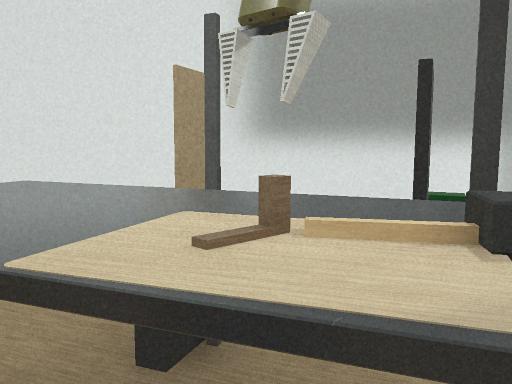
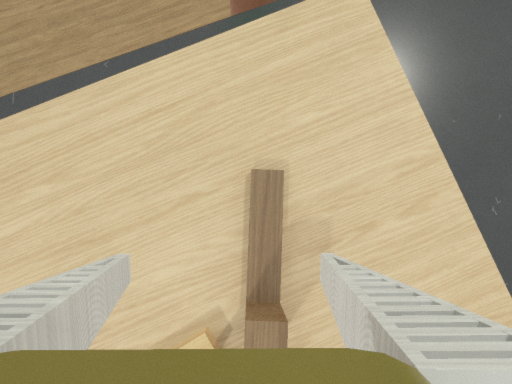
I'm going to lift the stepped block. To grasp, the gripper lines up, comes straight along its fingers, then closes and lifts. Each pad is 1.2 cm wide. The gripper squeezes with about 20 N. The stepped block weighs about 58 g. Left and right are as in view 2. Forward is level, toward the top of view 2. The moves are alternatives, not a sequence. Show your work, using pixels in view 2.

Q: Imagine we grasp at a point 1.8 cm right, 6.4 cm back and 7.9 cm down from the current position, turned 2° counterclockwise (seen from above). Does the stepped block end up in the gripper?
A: Open fingertips: (196, 363) and (326, 357)
Their height above the table: 8.0 cm
Way in: clear.
Between the pads: nothing. They close 0.5 cm short of it.
Answer: No.

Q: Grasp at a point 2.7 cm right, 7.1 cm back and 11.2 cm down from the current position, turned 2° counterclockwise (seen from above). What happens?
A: Open fingertips: (216, 357) and (330, 352)
Their height above the table: 4.8 cm
Way in: clear.
The fingers overlap it by 2.6 cm from their tips.
Width at the pads: 2.7 cm
Once gripped, the pads press on it head-on.
Weight: about 58 g
Center of mass: (264, 296)
The pads can hold that.
Answer: It's held firmly, and lifts cleanly.

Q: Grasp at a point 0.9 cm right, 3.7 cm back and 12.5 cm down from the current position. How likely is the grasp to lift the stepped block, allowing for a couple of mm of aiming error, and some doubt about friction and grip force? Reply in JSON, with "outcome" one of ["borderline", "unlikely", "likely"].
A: Open fingertips: (194, 300) and (302, 300)
Their height above the table: 3.4 cm
Way in: clear.
The fingers overlap it by 4.3 cm from their tips.
Width at the pads: 2.8 cm
Once gripped, the pads press on it head-on.
Weight: about 58 g
Center of mass: (264, 296)
The pads can hold that.
Answer: {"outcome": "likely"}

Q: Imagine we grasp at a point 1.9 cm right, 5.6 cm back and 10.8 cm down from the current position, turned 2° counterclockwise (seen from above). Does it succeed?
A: Open fingertips: (205, 336) and (320, 331)
Their height above the table: 5.2 cm
Way in: clear.
The fingers overlap it by 2.5 cm from their tips.
Width at the pads: 2.8 cm
Once gripped, the pads press on it head-on.
Weight: about 58 g
Center of mass: (264, 296)
The pads can hold that.
Answer: Yes.

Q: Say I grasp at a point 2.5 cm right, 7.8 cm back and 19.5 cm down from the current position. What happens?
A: Open fingertips: (222, 333) and (309, 333)
Their height above the table: -3.6 cm
Way in: a finger hits the mallet at (207, 365).
Answer: A finger hits the mallet on the way in.

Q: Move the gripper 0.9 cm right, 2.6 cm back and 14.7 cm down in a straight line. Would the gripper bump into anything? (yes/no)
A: Path of the gripper's tip: (225, 266) to (247, 282)
Height above the table: 16.0 cm to 1.2 cm
Nothing is in the way.
Answer: no
